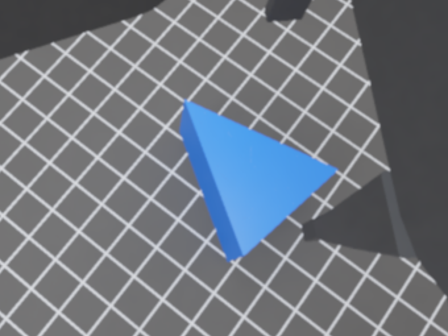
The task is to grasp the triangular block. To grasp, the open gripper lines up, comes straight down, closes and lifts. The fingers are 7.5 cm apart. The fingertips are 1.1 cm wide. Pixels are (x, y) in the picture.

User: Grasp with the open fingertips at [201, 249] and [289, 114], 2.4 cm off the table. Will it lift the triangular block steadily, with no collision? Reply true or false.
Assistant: true
